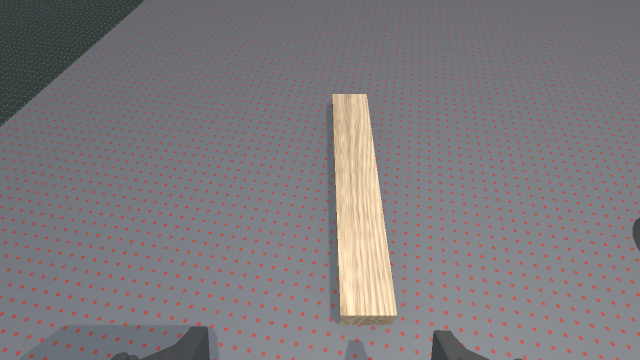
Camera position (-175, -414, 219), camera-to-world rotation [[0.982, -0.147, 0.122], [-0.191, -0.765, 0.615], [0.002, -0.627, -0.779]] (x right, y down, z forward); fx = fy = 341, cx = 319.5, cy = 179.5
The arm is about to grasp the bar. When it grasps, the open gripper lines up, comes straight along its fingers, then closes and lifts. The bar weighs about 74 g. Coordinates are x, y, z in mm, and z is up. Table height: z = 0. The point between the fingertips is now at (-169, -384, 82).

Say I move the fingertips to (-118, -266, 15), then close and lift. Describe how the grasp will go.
It's held firmly, and lifts cleanly.
